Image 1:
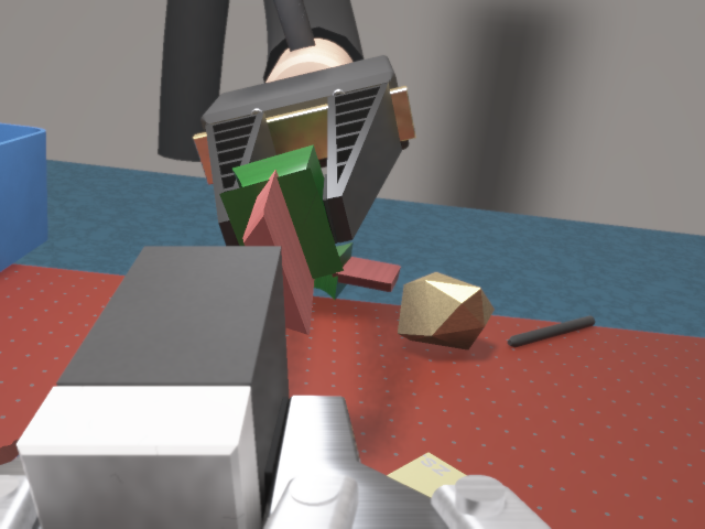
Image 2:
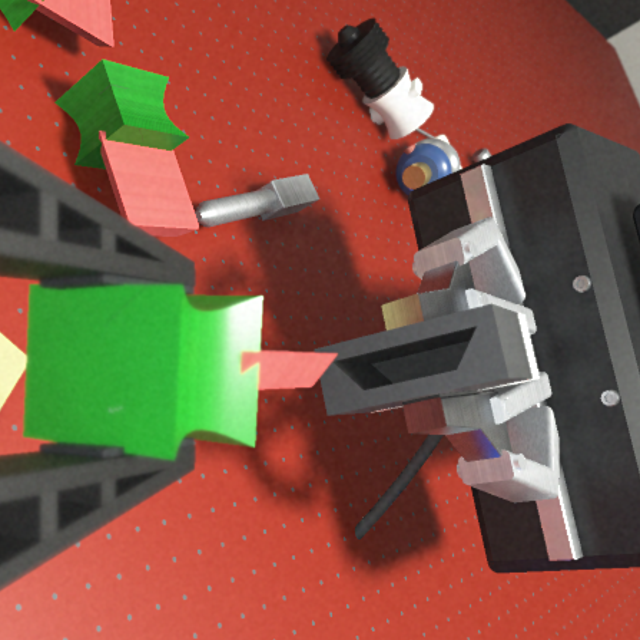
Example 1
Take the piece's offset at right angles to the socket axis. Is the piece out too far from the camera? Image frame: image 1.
Yes
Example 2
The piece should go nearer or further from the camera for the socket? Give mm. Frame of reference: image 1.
Nearer, 10 mm.
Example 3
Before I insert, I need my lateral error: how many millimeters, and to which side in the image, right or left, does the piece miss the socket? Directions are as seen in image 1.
3 mm, right
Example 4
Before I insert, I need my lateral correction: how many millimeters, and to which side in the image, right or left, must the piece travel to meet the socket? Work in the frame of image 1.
3 mm, left
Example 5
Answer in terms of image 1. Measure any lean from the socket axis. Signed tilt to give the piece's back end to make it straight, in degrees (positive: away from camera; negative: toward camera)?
-2°
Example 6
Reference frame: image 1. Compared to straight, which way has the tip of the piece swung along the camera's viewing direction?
Toward the camera
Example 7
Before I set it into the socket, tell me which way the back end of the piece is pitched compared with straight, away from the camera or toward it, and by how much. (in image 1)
Away from the camera by 2°
